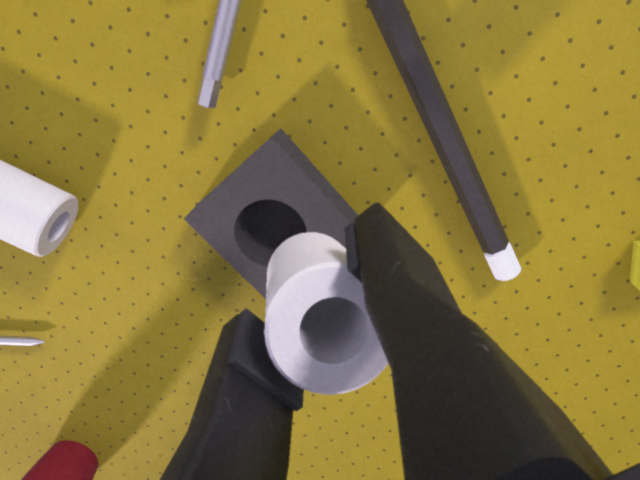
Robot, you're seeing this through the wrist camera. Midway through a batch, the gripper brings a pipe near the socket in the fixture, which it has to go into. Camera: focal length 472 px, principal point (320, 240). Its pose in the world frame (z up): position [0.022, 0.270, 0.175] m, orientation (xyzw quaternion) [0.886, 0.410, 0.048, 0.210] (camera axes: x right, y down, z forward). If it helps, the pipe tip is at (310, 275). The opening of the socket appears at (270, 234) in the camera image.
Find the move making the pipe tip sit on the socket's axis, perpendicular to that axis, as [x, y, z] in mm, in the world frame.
[-12.2, -13.3, 0.0]

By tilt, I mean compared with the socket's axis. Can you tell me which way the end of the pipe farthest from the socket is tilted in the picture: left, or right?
Right

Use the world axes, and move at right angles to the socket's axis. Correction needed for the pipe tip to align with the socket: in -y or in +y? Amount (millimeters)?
13.3 mm -y

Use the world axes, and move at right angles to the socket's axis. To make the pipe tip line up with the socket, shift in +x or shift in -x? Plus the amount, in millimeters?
12.2 mm -x

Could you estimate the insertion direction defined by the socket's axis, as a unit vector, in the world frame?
[0.00, 0.00, -1.00]

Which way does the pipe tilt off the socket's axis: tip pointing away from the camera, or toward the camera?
away
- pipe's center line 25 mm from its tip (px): (318, 294)
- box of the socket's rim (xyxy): [234, 199, 307, 267]
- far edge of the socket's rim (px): (261, 265)
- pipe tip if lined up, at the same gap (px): (253, 272)
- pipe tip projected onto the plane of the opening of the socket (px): (318, 237)
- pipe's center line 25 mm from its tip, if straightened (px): (300, 320)
